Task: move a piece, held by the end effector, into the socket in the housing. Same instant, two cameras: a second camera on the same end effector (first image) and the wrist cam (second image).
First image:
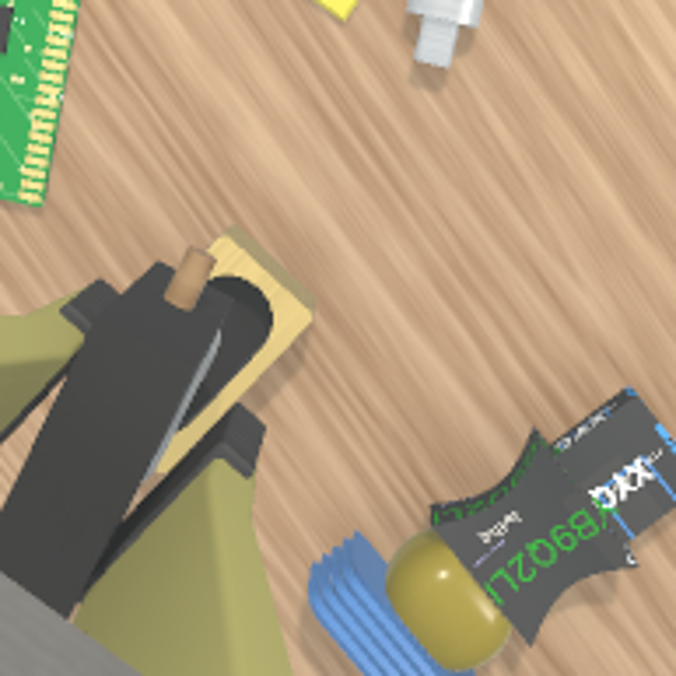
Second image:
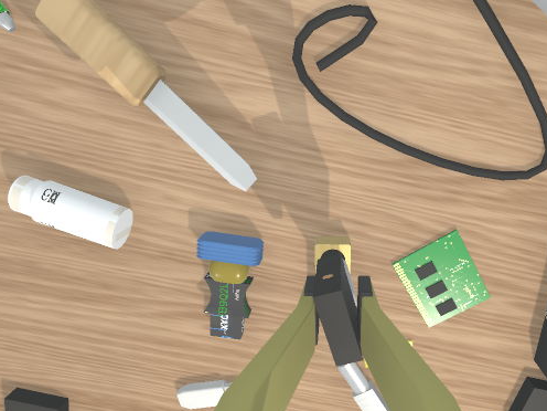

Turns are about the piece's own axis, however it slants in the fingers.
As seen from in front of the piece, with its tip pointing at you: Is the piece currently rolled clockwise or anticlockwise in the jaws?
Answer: Clockwise
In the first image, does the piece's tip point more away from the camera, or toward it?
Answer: Away
